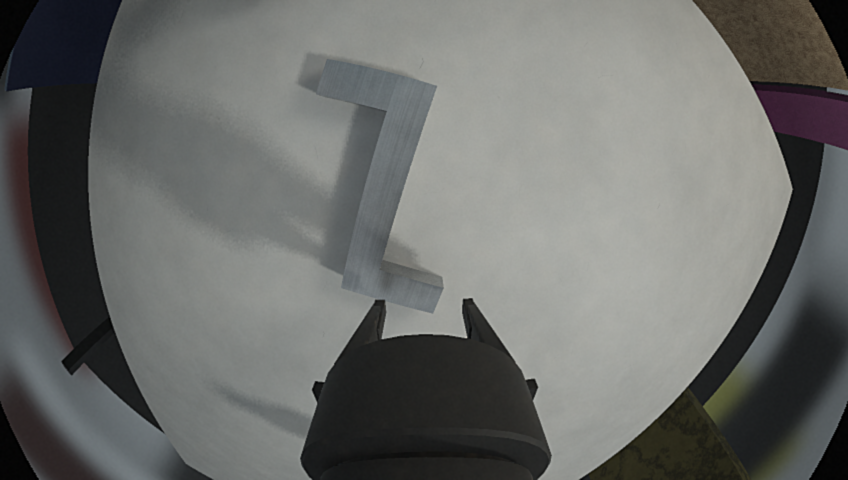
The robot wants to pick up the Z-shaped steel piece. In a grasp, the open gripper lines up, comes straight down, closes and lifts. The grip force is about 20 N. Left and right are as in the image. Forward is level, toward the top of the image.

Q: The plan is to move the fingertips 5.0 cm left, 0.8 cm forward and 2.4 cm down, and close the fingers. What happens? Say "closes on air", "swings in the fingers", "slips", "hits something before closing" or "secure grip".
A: hits something before closing

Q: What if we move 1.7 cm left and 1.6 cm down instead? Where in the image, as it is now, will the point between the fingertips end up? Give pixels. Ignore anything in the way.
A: (397, 291)

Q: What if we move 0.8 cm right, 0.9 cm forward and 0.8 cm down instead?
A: (437, 285)

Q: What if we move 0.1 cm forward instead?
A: (424, 304)
